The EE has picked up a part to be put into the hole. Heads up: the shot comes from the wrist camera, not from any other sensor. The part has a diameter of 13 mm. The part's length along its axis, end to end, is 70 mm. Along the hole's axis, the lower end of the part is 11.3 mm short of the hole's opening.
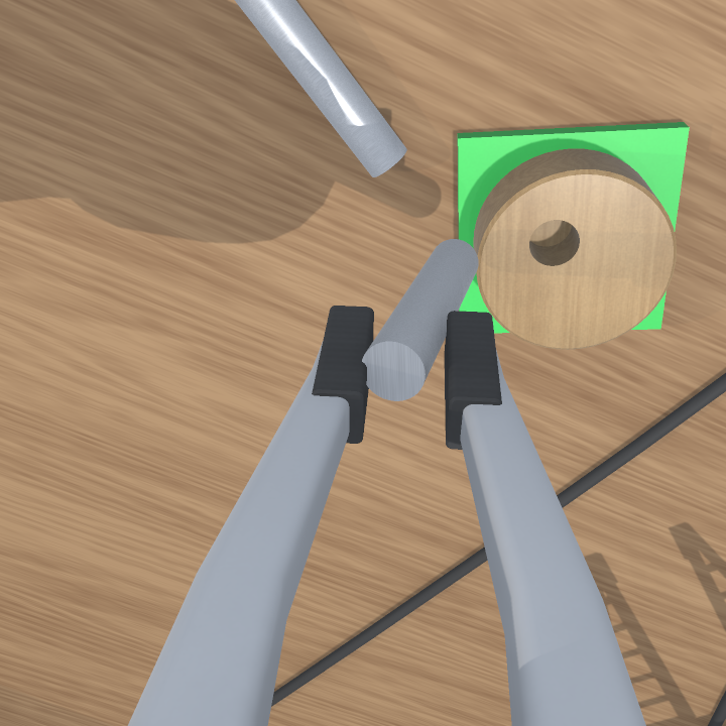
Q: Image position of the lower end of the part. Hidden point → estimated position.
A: [454, 262]

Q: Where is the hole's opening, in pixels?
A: [554, 243]

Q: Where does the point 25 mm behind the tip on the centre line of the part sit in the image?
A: [436, 293]

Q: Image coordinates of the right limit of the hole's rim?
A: [579, 237]

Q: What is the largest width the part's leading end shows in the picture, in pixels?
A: 48

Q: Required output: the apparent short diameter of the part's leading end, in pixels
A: 45

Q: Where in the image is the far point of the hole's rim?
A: [558, 265]

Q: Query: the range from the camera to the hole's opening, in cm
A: 23.2 cm

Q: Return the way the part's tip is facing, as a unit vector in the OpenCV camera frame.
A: [0.27, -0.42, 0.86]

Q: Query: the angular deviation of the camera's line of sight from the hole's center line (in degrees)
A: 24

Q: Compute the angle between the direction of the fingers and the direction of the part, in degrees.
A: 14

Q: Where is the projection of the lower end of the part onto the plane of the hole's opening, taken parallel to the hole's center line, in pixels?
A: [453, 245]

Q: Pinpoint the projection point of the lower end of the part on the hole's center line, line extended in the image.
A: [559, 259]

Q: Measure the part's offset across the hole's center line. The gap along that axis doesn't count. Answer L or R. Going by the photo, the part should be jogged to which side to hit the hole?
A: R

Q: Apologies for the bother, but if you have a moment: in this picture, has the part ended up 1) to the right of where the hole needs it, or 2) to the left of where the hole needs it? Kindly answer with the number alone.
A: 2

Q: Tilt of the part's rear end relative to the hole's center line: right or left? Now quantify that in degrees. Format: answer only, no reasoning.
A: 10° left

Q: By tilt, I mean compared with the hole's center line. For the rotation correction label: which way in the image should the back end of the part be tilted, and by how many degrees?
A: Right, 10°

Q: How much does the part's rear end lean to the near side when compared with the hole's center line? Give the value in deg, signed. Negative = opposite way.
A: +8
